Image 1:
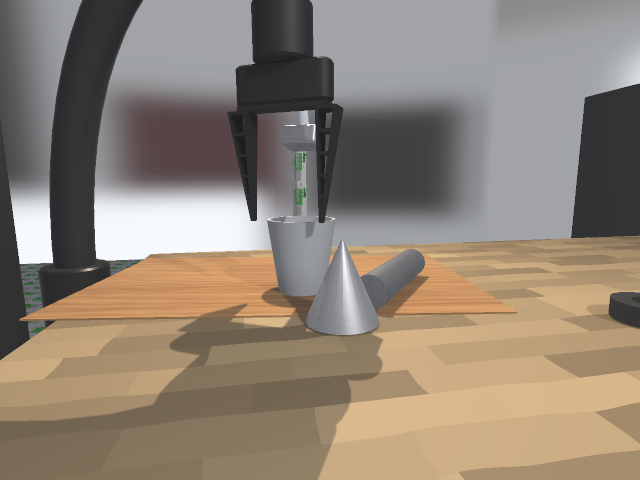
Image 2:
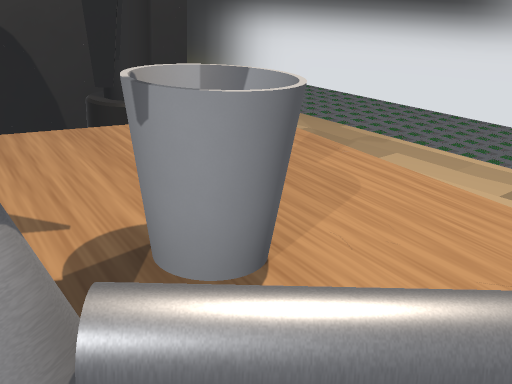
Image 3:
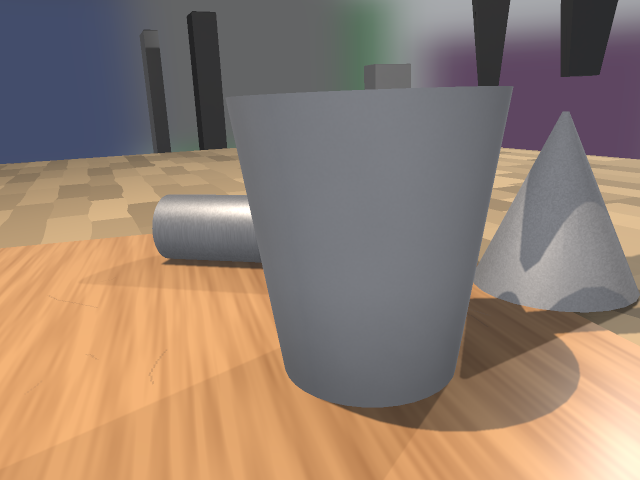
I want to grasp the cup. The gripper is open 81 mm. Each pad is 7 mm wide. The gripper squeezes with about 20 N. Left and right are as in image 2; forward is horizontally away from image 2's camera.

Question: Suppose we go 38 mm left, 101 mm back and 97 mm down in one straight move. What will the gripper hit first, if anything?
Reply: The steel cone
